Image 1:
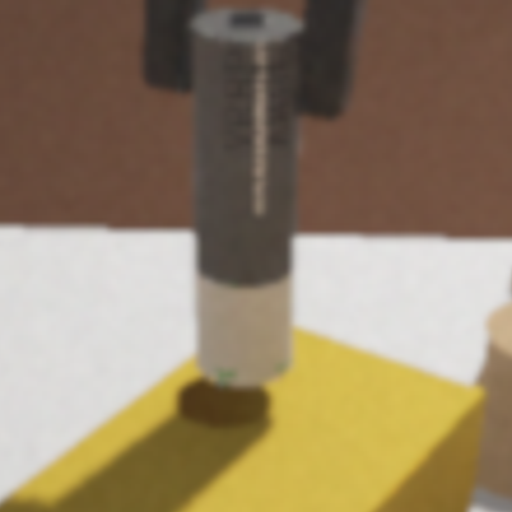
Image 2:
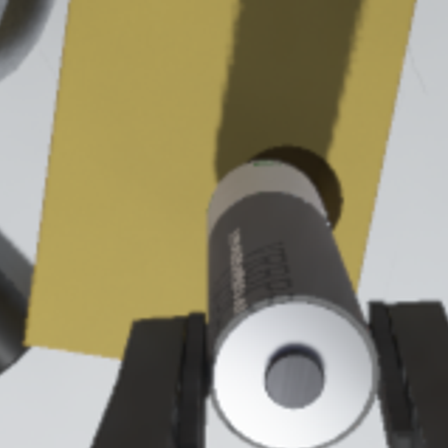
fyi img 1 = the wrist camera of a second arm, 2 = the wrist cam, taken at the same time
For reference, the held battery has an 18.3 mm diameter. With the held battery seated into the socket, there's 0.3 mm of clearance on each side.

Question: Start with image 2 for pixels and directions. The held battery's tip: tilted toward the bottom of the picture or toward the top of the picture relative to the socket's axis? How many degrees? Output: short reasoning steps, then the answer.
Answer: Tip at (264,216)
50 mm back along its center line: (284,326)
If it were straight, that would be at (272,318)
The difference has a component of 8.4 px toward the bottom of the picture
At about 8.11 px/mm, that's 8.4 / 8.11 = 1.0 mm
Its tail end leans asin(1.0 / 50) = 1° that way, so its tip points toward the top of the picture
Answer: 1° up
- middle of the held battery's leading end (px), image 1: (244,362)
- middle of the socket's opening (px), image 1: (223,400)
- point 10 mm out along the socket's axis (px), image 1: (224,355)
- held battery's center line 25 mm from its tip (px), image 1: (245,241)
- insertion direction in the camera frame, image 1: [-0.07, 0.86, 0.50]
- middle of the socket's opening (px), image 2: (286,201)
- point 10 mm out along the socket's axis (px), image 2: (288,215)
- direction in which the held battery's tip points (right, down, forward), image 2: [-0.02, -0.27, 0.96]
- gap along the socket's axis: 9.2 mm
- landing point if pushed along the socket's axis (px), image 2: (263,203)
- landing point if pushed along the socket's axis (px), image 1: (242,403)
